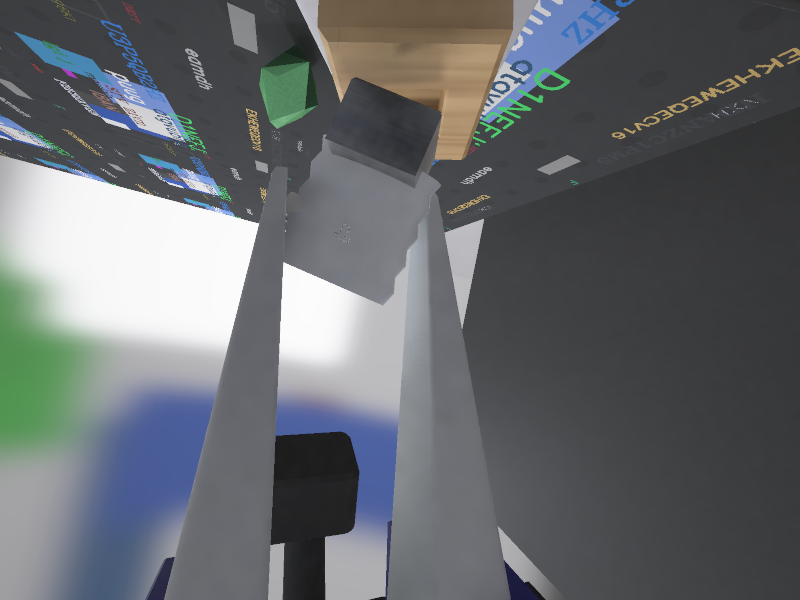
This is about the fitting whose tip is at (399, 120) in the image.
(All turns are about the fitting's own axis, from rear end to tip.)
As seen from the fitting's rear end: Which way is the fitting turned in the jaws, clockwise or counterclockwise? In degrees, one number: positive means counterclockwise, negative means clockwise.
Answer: 22
